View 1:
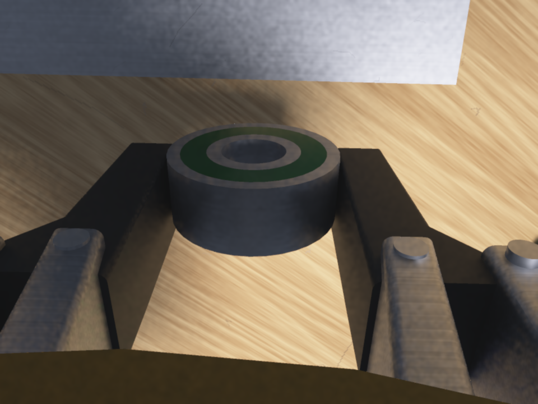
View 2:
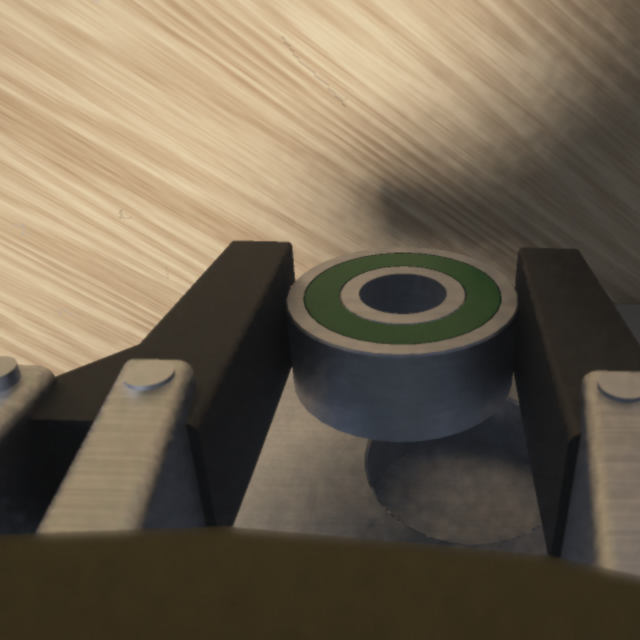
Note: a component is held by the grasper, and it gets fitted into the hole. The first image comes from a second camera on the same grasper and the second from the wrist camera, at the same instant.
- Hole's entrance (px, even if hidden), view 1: (194, 54)
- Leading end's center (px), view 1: (253, 150)
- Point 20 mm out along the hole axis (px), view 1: (198, 158)
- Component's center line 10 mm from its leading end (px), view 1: (254, 194)
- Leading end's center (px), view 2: (403, 370)
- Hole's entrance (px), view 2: (467, 456)
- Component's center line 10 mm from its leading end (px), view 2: (403, 316)
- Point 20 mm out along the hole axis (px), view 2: (474, 368)
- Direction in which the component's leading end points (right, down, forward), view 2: [-0.01, 0.87, 0.50]
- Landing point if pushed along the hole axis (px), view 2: (403, 450)
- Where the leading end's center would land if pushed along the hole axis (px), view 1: (254, 55)

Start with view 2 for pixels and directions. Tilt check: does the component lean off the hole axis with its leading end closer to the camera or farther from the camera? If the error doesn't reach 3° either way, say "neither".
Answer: Closer

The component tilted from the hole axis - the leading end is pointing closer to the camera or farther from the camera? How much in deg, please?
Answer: Closer, 6°

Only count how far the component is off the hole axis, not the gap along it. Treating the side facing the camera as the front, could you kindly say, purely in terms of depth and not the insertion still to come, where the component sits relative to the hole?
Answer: Behind it

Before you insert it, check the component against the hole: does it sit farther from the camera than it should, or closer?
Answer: Farther

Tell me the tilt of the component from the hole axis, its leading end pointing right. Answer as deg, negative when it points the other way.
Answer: 1

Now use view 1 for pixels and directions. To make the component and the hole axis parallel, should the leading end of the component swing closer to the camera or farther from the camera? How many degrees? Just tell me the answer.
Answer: Farther, 6°

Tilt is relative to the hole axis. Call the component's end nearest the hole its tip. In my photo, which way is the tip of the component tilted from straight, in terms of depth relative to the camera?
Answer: Toward the camera
